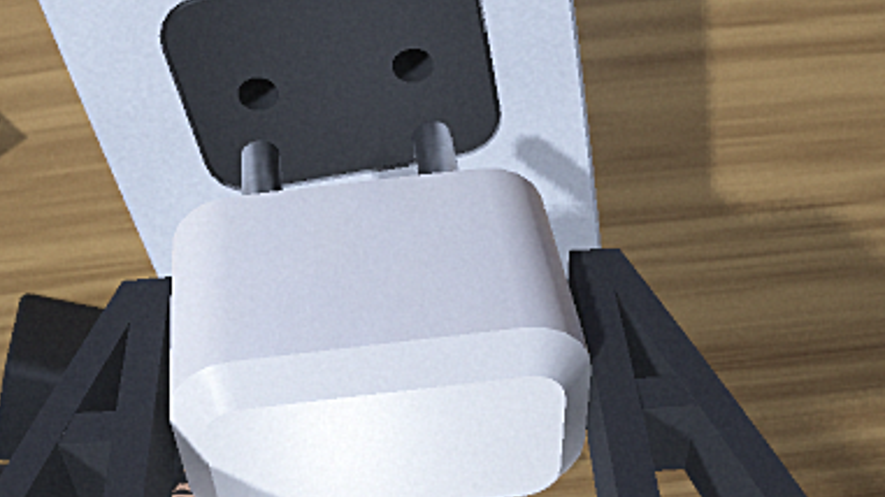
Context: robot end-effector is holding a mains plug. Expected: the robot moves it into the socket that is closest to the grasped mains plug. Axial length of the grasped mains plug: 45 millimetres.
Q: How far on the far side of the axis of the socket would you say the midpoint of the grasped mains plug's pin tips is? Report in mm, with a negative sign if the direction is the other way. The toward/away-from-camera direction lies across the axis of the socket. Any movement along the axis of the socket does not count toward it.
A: -0.9
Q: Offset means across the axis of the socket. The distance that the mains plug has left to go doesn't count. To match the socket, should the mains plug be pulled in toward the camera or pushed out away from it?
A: Pushed out
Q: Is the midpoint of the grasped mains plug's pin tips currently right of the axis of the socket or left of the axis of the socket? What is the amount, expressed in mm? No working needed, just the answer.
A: right, 1.1 mm
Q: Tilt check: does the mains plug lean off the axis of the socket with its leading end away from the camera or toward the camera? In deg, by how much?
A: away, 1°
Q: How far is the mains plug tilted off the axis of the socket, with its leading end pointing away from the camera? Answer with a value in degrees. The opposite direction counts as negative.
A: +1
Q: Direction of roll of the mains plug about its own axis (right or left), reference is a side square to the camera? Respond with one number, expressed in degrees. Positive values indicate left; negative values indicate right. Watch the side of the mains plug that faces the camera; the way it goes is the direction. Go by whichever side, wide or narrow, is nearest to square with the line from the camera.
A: -2
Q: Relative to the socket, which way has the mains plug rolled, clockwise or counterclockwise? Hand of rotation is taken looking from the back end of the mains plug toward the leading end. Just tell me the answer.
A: clockwise
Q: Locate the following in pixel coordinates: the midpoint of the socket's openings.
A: (334, 79)
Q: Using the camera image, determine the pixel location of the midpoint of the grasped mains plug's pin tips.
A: (345, 143)
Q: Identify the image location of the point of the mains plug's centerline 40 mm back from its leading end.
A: (382, 416)
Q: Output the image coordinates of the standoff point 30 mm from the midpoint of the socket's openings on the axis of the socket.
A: (336, 249)
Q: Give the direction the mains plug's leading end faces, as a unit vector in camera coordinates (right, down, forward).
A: [-0.08, -0.71, 0.69]
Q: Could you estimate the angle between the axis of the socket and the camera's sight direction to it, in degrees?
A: 35°
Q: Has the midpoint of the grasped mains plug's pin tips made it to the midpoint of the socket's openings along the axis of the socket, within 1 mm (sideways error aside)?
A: no
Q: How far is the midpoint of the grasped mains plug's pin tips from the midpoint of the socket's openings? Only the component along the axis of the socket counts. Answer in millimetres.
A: 13.7 mm
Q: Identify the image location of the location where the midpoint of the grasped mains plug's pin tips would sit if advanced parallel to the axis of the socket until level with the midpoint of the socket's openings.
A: (344, 73)
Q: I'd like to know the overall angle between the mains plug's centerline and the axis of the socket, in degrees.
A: 4°
